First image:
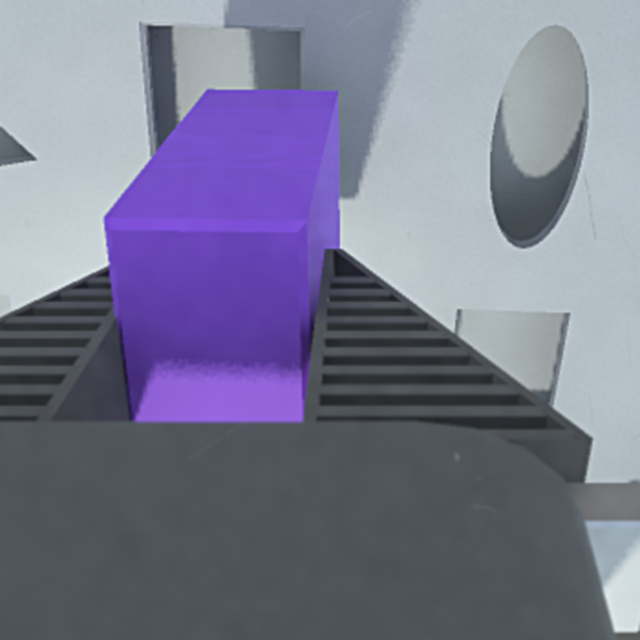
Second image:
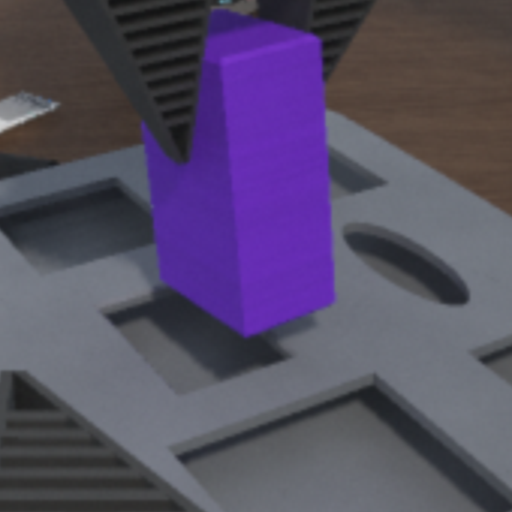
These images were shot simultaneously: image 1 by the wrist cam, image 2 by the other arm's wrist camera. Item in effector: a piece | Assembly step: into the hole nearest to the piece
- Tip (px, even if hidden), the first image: (277, 181)
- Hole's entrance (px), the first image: (226, 132)
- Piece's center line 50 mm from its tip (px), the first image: (236, 292)
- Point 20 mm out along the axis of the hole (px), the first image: (211, 172)
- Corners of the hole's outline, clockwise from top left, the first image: (143, 26), (300, 32), (300, 226), (160, 221)
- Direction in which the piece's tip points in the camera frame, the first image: [0.03, -0.37, 0.93]
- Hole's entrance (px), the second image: (192, 329)
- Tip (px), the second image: (245, 294)
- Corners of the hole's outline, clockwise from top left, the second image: (97, 305), (202, 274), (294, 354), (180, 393)
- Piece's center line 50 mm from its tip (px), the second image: (229, 108)
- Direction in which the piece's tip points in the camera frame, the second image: [0.13, 0.89, 0.45]
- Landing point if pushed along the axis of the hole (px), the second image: (245, 328)
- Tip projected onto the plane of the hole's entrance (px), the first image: (281, 161)

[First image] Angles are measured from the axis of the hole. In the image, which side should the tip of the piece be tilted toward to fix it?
Left

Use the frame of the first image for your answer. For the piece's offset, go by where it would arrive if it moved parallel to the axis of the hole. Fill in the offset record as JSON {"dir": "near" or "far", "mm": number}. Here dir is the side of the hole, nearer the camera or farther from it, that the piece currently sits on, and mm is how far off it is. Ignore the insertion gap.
{"dir": "far", "mm": 3}

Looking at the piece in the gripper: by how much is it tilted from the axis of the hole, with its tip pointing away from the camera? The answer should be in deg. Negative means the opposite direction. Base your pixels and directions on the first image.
5

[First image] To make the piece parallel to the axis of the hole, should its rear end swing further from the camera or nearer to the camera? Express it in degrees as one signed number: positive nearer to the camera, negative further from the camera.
-5

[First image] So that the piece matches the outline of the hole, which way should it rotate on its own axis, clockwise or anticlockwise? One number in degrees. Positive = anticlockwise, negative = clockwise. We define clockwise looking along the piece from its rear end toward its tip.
-2
